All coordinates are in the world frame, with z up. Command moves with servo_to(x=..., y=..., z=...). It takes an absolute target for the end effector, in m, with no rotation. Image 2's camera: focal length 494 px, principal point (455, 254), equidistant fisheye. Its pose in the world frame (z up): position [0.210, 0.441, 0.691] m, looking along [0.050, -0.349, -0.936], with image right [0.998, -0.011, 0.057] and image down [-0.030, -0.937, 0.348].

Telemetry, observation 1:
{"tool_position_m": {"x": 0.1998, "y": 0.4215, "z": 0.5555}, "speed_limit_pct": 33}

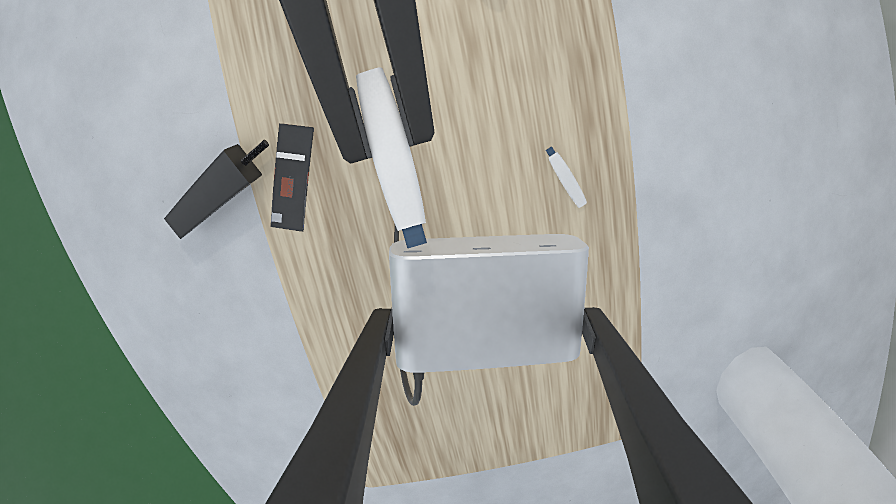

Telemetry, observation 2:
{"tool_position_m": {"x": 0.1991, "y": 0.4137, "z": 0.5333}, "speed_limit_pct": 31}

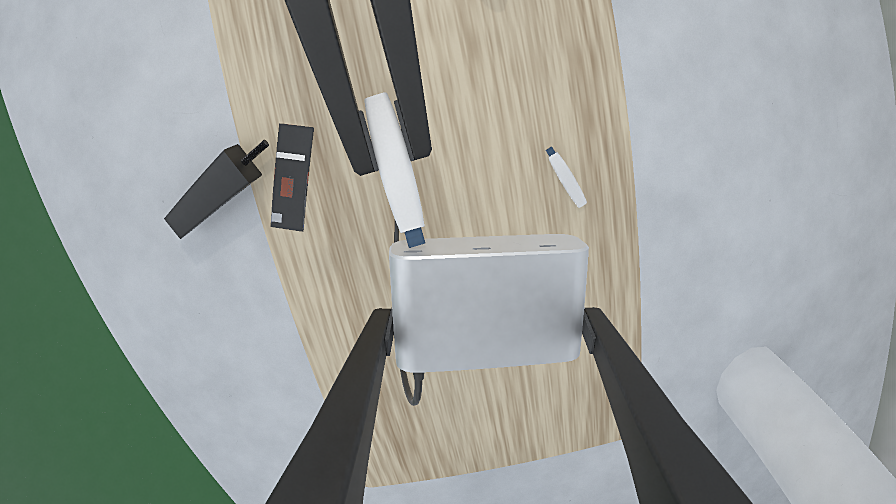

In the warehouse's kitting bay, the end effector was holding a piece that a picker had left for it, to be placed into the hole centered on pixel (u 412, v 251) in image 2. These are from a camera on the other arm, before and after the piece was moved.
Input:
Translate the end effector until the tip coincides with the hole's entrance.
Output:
servo_to(x=0.1977, y=0.4130, z=0.5364)
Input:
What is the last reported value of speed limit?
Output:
31%
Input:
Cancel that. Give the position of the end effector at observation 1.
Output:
{"x": 0.1998, "y": 0.4215, "z": 0.5555}
